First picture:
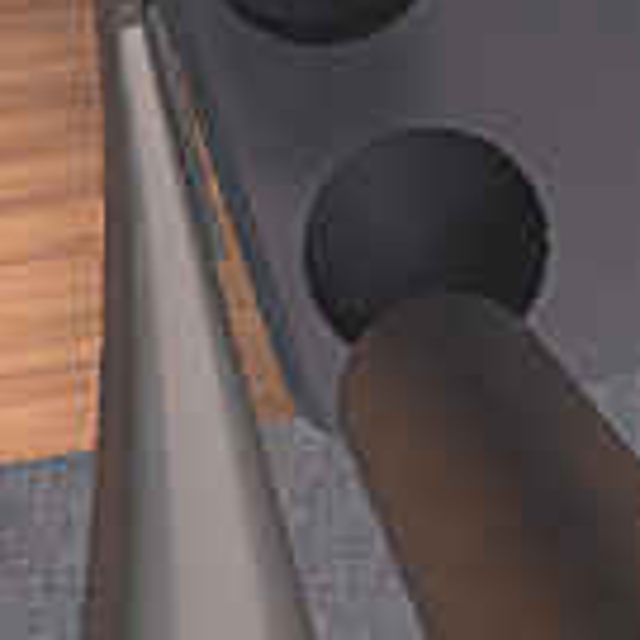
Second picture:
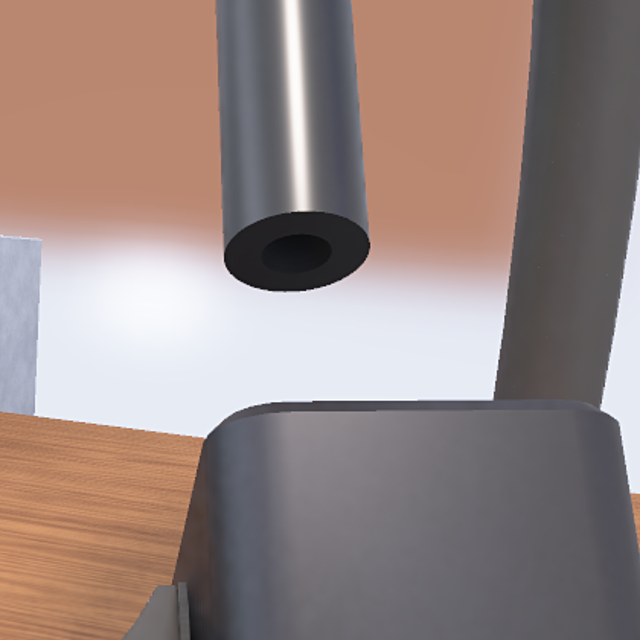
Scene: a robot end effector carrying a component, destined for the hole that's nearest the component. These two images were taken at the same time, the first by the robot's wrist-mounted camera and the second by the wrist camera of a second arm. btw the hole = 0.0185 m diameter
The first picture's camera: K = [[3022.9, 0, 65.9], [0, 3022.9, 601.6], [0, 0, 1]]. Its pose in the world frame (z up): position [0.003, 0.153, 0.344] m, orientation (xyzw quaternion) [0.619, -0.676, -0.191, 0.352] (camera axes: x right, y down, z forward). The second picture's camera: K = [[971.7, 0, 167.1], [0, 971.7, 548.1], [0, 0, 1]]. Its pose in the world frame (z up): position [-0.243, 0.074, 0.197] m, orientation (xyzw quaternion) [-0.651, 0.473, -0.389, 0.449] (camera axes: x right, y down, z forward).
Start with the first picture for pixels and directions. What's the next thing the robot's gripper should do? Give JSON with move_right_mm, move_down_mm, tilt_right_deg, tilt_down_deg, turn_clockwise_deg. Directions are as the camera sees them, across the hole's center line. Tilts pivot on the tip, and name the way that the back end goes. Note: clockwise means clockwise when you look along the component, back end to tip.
{"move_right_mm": 0.3, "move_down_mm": -7.4, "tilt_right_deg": -1, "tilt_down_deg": 1, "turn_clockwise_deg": 0}
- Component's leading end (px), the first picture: [446, 400]
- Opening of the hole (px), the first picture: [425, 249]
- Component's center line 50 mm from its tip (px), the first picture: [559, 587]
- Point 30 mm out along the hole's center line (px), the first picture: [473, 325]
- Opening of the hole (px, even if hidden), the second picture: [320, 447]
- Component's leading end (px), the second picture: [296, 254]
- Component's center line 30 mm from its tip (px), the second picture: [283, 20]
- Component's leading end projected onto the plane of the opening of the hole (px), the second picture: [307, 423]
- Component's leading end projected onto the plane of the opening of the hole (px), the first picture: [418, 347]
